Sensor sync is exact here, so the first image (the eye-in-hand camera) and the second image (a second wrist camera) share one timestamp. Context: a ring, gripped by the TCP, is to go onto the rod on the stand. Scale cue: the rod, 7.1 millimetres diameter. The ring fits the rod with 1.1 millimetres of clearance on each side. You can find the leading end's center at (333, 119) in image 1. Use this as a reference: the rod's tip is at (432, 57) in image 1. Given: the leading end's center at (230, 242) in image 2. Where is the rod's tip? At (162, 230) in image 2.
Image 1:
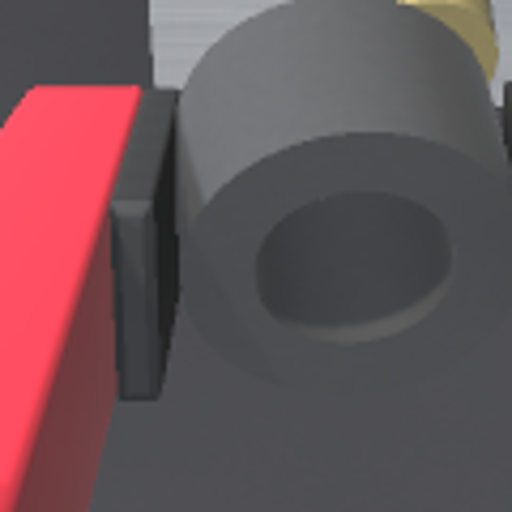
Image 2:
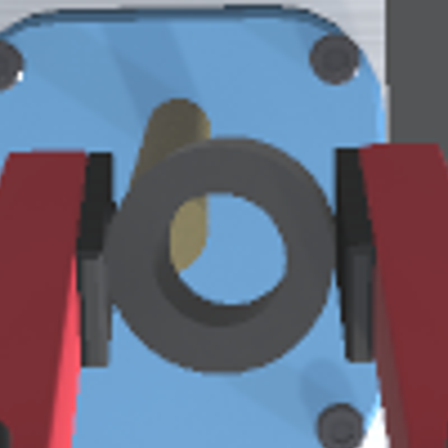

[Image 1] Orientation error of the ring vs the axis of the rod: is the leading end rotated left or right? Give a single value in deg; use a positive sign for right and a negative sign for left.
-5
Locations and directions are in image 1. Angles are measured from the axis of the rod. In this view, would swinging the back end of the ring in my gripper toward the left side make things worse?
No
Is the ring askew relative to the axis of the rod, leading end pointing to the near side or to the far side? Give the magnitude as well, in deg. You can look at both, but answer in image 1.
near side, 4 degrees
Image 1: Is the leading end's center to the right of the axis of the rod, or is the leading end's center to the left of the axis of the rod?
left
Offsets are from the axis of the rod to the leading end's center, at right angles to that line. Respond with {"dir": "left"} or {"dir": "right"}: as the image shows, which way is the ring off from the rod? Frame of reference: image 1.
{"dir": "left"}
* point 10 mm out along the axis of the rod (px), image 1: (443, 175)
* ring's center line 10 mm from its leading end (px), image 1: (353, 258)
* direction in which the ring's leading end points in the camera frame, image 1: [-0.08, -0.49, 0.87]
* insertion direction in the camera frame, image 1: [0.00, -0.44, 0.90]
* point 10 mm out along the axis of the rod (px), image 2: (158, 253)
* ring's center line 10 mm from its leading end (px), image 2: (219, 259)
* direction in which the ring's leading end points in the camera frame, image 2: [0.10, -0.04, 0.99]
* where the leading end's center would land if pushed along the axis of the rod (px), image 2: (230, 230)
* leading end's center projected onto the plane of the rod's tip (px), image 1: (332, 58)
